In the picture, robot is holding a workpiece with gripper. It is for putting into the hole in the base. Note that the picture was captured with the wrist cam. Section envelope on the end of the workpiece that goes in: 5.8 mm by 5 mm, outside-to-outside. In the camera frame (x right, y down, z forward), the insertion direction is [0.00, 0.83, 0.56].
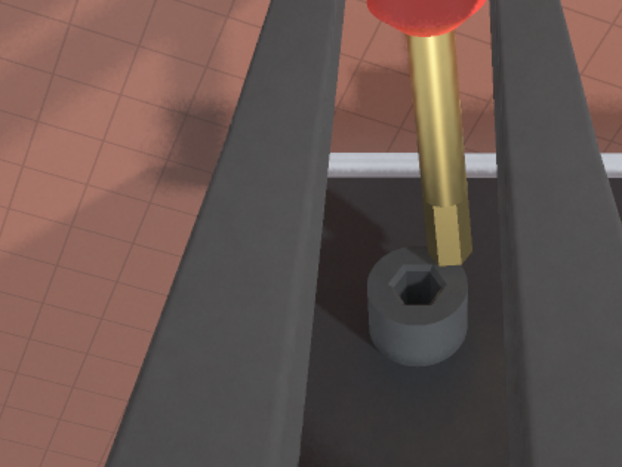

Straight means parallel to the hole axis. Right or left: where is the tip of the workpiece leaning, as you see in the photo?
right
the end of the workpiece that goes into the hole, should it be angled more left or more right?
left
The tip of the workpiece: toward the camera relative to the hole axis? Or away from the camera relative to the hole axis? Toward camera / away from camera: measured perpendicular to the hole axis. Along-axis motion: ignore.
Away
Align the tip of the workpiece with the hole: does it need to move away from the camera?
No
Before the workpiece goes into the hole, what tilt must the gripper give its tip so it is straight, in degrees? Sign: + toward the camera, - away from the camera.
-7.8°
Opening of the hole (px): (417, 284)
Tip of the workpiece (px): (450, 254)
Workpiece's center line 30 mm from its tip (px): (432, 58)
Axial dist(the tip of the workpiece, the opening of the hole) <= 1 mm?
Yes
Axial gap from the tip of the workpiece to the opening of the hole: 0.5 mm
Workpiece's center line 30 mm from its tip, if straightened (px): (450, 78)
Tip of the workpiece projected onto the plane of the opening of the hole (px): (450, 256)
